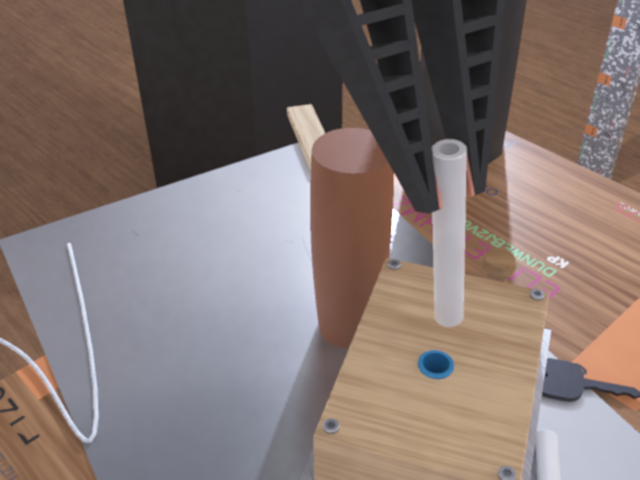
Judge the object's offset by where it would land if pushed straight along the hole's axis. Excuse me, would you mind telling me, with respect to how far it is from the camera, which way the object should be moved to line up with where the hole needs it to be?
Farther from the camera
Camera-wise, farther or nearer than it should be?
Nearer
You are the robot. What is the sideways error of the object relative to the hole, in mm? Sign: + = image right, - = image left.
+2.4 mm
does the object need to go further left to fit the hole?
yes
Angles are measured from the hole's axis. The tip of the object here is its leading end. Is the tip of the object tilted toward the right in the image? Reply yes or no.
yes
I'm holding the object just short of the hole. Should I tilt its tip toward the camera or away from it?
Toward the camera.
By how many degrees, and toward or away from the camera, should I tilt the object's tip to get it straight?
3.8 degrees, toward the camera.
